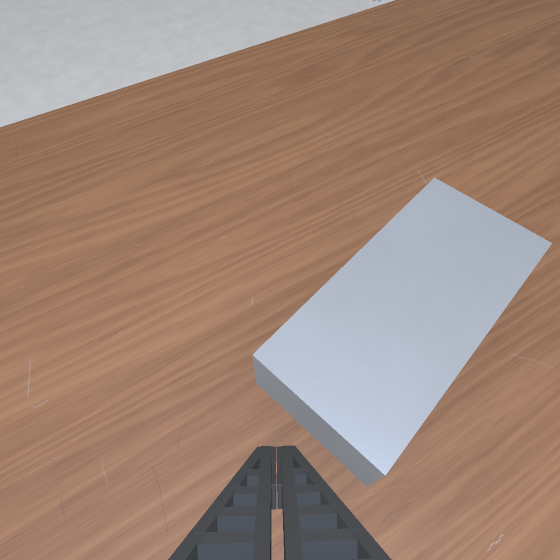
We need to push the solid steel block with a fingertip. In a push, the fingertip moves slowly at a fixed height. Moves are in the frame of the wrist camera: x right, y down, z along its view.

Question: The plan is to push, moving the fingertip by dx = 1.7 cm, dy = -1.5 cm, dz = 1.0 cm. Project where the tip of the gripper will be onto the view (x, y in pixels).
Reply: (328, 396)

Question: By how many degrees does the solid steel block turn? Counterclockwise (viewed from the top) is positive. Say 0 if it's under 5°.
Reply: 0
